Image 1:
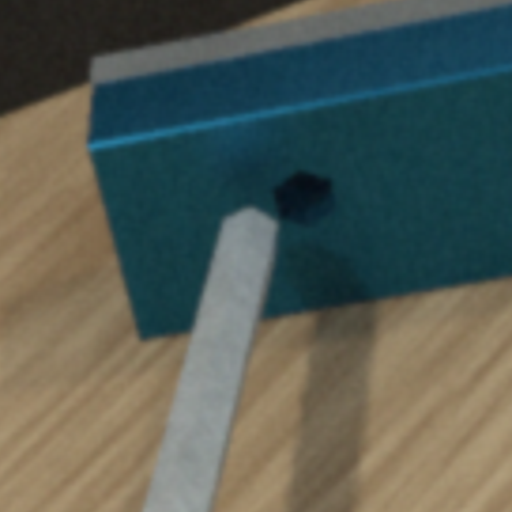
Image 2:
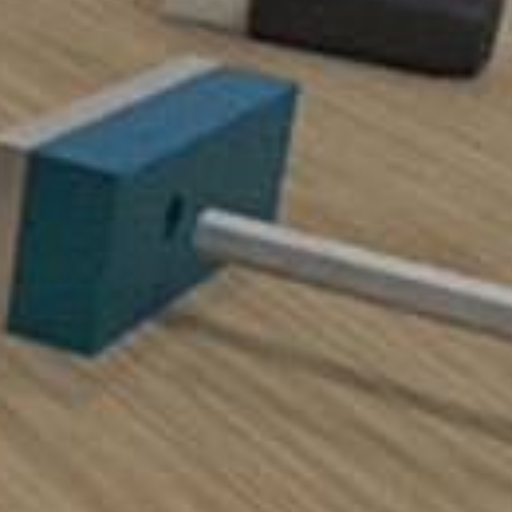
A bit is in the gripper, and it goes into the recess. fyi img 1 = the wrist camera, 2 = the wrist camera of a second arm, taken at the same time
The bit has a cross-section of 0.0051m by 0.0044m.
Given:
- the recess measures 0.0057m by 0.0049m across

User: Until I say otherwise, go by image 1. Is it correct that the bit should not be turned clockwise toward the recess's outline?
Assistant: Yes
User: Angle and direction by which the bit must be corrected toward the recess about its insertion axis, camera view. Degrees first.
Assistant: 12.0° counterclockwise
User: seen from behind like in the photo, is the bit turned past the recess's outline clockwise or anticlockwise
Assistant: clockwise
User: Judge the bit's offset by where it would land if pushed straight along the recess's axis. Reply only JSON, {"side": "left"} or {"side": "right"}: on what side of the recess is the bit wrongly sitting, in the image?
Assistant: {"side": "left"}
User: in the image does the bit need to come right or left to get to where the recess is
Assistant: right
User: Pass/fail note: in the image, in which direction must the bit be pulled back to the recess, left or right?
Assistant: Right
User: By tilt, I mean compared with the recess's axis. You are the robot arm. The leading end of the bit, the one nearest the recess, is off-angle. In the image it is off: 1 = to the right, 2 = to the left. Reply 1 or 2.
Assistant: 1
